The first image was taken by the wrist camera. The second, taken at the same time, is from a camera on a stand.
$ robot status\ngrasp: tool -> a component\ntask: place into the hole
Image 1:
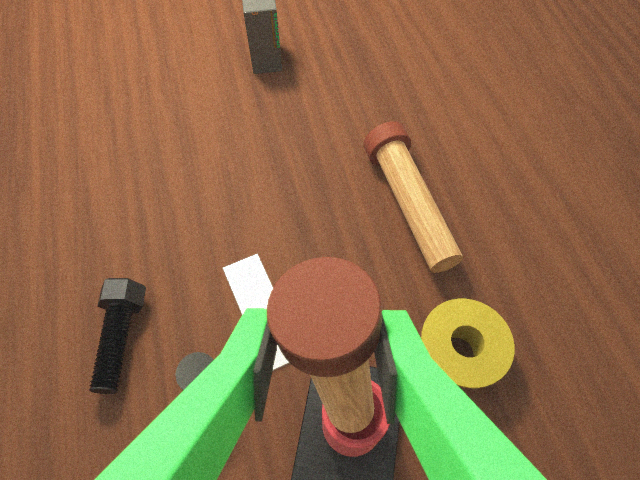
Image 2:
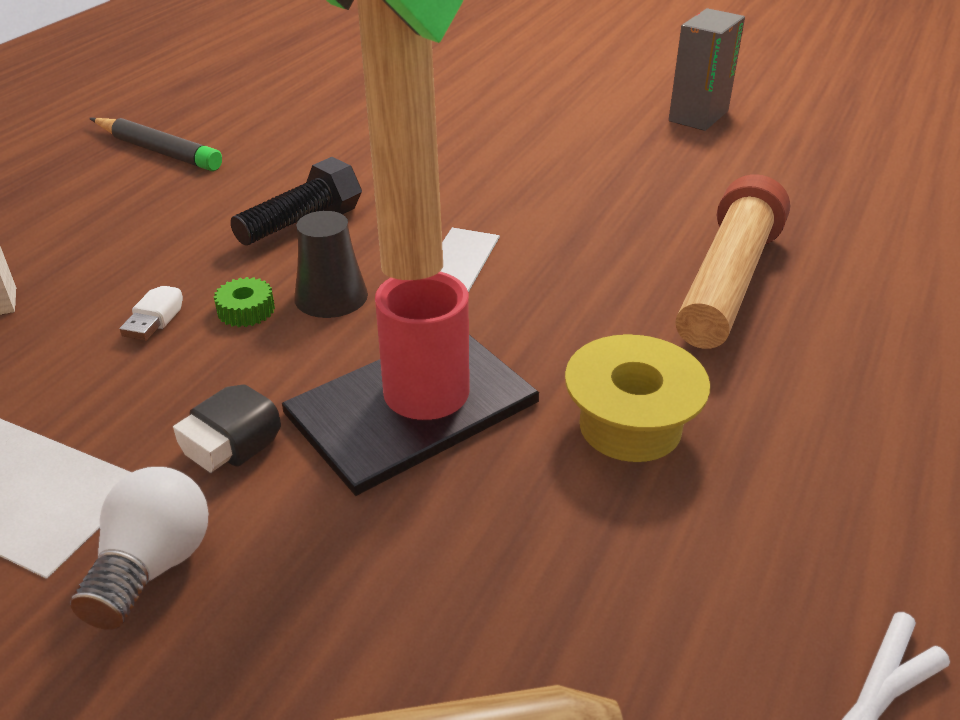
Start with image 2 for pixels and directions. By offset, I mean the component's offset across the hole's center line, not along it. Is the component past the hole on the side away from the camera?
Yes
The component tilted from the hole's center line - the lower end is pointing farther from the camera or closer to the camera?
Closer
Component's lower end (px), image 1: (350, 408)
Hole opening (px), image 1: (356, 411)
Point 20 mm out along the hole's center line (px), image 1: (359, 403)
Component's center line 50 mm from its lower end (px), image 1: (341, 373)
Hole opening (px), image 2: (421, 294)
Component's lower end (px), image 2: (412, 266)
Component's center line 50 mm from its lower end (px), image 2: (402, 127)
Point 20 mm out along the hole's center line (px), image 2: (419, 247)
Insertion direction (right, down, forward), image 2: [0.00, 0.78, 0.63]
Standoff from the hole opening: 10.8 mm
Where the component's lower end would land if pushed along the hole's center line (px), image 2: (413, 291)
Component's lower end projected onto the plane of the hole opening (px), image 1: (349, 412)
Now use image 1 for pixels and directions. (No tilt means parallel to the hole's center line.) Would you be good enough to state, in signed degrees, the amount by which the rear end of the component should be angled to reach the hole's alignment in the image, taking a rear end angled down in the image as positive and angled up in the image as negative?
+5°
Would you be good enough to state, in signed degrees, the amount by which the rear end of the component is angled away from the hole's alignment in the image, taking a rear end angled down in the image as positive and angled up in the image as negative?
-5°
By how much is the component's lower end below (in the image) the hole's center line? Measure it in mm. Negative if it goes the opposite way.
0.5
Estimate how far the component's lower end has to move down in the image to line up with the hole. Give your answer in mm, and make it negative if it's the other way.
-0.5
